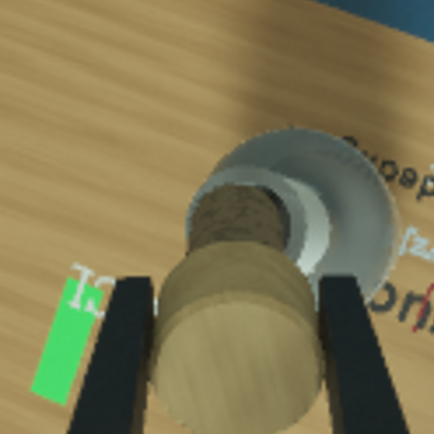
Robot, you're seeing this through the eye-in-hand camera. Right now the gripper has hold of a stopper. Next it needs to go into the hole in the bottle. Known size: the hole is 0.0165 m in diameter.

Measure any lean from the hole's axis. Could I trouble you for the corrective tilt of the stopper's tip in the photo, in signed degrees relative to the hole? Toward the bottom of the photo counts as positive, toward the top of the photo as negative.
+24°

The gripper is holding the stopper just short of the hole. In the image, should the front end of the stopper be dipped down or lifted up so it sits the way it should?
down

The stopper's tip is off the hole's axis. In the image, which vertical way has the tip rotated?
Up

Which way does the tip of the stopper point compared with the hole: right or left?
Left
